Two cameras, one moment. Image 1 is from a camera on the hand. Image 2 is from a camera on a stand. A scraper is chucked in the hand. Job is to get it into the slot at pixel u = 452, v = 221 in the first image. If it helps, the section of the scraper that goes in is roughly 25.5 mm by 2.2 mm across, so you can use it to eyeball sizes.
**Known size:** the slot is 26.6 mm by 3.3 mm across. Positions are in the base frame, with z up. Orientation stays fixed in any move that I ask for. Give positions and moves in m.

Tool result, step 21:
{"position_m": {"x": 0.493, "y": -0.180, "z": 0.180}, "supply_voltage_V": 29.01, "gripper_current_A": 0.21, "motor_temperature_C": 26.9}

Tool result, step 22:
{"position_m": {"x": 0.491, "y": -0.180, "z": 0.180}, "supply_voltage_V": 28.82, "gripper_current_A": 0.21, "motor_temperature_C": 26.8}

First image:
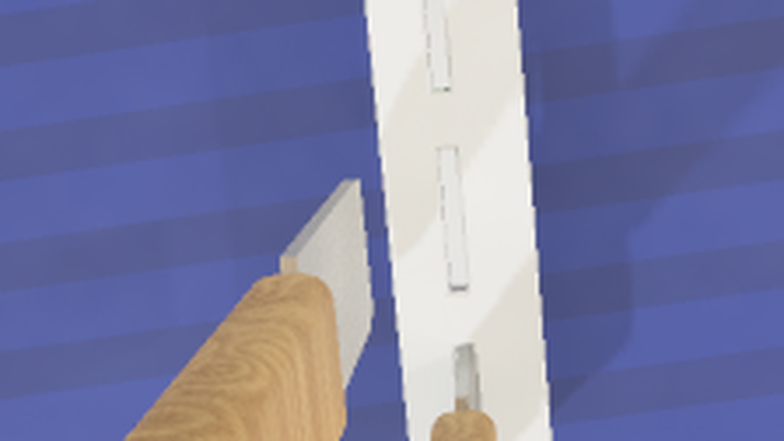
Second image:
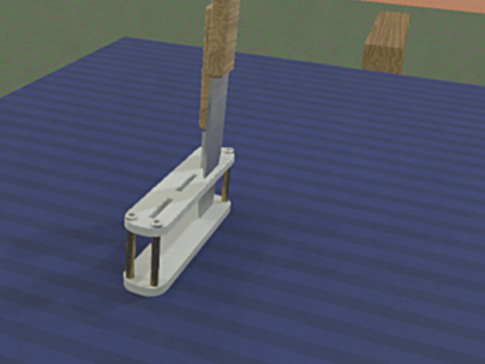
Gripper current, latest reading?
0.21 A
